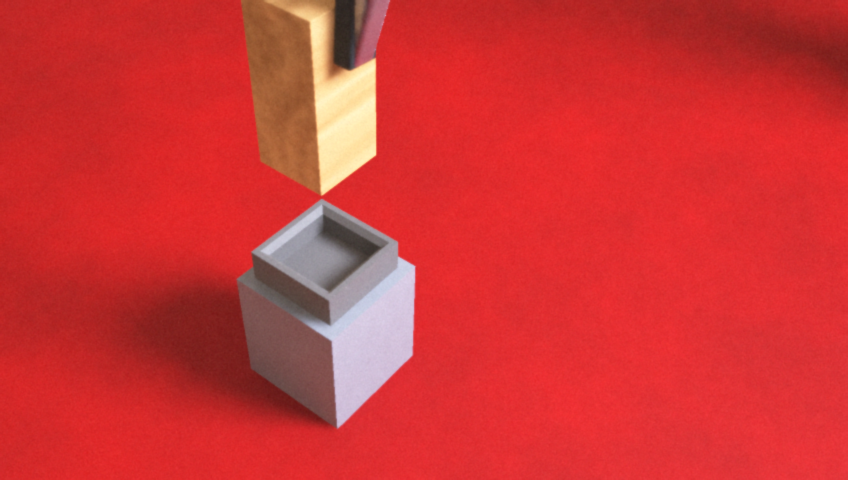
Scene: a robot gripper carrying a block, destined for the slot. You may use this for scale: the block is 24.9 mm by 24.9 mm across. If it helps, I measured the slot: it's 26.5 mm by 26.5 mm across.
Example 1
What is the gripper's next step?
It's lined up and straight, so push it straight in.
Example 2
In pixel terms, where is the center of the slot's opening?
[325, 246]
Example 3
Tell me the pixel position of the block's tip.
[318, 158]
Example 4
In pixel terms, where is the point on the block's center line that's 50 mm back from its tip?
[309, 12]
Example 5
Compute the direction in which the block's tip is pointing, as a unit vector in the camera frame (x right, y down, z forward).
[-0.03, 0.72, 0.69]
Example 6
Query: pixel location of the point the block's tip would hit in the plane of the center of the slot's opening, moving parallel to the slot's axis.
[324, 247]
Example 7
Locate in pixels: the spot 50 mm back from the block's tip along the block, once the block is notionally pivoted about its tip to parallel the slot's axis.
[309, 12]
